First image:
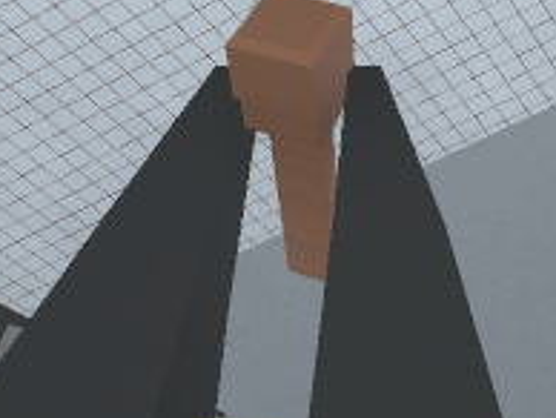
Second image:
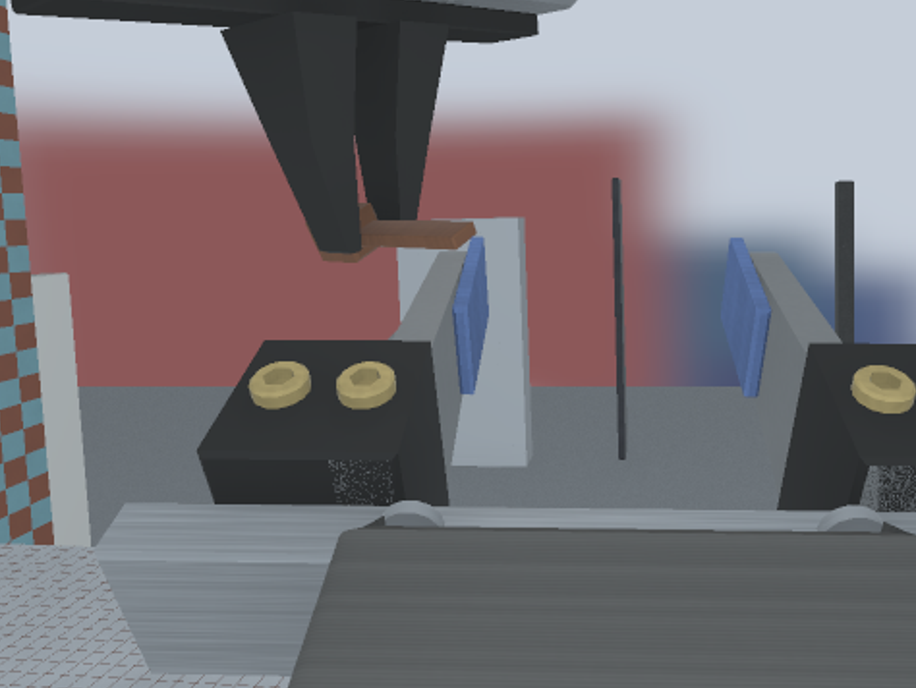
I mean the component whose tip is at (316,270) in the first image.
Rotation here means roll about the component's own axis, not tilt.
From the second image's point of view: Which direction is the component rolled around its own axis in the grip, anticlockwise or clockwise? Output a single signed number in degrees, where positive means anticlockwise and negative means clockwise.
+20
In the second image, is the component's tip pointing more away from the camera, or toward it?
toward
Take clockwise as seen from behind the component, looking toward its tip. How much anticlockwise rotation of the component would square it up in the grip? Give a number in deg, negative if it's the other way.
+20
